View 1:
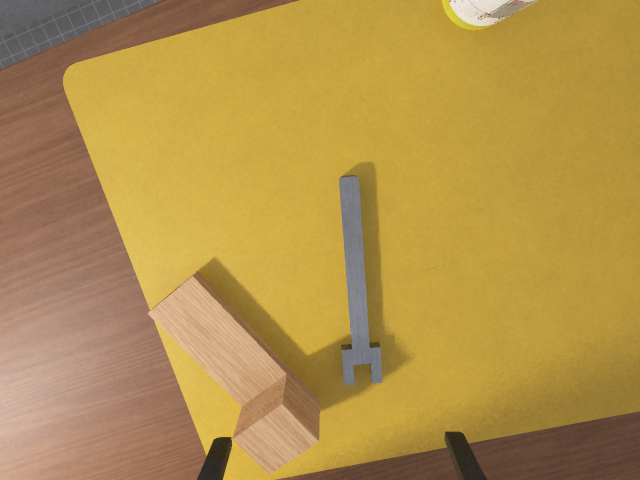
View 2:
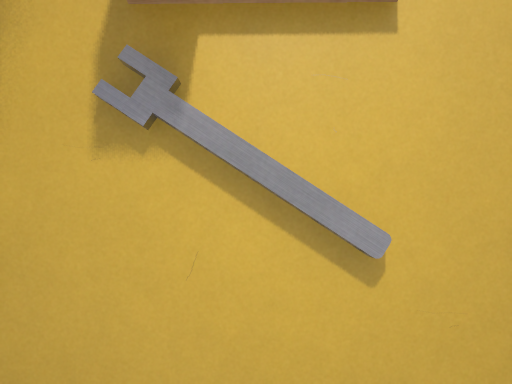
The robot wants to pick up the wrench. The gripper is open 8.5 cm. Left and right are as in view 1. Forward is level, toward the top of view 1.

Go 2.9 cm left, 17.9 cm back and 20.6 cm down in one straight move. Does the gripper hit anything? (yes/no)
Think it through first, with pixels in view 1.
Path of the gripper's tip: (337, 438) to (300, 436)
Height above the table: 19.4 cm to -1.2 cm
After 18.9 cm, a finger hits the stepped wooden block at (247, 440).
Answer: yes
